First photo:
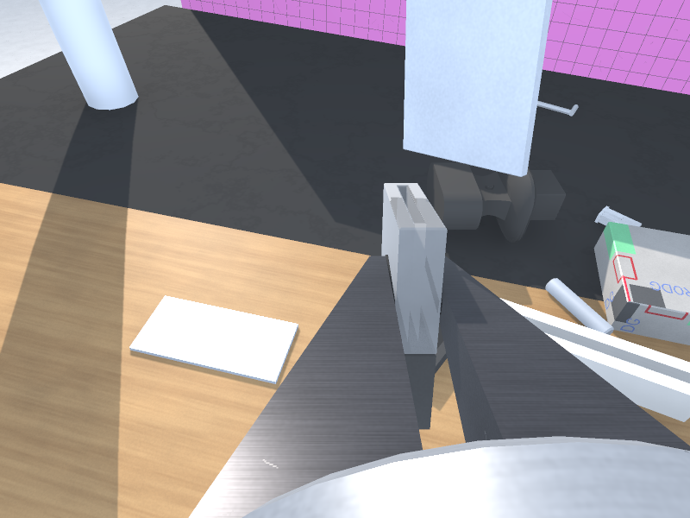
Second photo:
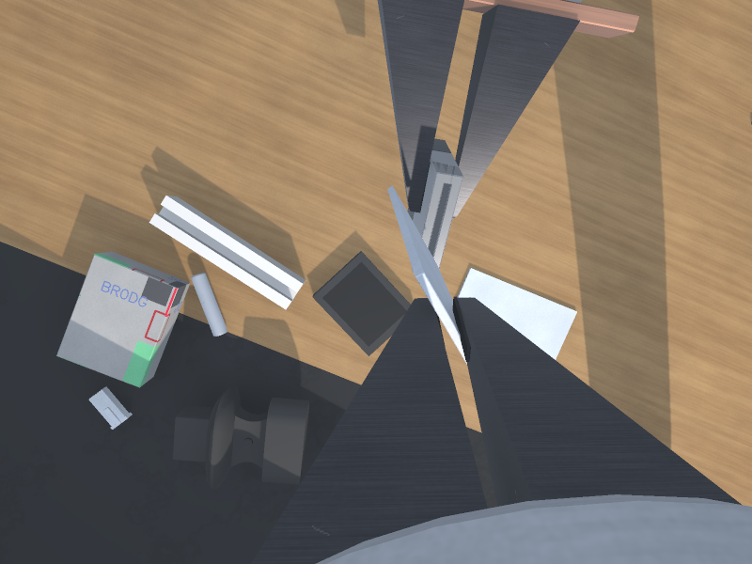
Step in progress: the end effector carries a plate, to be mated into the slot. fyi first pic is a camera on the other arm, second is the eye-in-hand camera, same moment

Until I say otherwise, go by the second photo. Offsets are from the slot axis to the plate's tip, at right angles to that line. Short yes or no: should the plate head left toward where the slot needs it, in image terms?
No
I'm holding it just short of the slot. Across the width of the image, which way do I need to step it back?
To the right.
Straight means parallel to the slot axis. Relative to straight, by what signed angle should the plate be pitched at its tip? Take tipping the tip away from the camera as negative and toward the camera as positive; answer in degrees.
+4°
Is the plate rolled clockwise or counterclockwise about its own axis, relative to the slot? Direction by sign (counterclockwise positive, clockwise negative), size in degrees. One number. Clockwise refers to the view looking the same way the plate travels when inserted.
39
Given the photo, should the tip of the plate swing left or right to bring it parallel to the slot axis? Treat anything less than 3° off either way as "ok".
Right
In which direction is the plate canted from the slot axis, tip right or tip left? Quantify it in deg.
Left, 4°
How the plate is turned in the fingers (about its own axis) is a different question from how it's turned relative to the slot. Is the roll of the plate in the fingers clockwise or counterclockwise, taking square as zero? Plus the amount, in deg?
Counterclockwise, 29°
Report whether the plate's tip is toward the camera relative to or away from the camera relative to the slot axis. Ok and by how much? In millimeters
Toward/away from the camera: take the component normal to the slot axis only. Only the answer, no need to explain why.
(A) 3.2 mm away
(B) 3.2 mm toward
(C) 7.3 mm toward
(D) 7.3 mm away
C
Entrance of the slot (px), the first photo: (410, 201)
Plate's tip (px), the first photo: (458, 160)
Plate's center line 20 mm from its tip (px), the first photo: (465, 75)
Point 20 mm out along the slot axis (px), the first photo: (414, 123)
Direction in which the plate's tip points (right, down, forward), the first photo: [0.04, 0.89, 0.46]
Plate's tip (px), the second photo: (413, 228)
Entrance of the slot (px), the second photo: (436, 227)
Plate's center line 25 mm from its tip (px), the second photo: (422, 252)
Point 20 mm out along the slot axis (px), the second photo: (442, 249)
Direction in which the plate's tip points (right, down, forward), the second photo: [-0.06, -0.42, 0.91]
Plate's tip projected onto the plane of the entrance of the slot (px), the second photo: (411, 216)
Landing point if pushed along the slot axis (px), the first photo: (454, 204)
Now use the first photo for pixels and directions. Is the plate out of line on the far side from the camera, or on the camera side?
On the camera side, 0.8 mm.
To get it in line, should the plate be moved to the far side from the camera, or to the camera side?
To the far side from the camera, 0.8 mm.
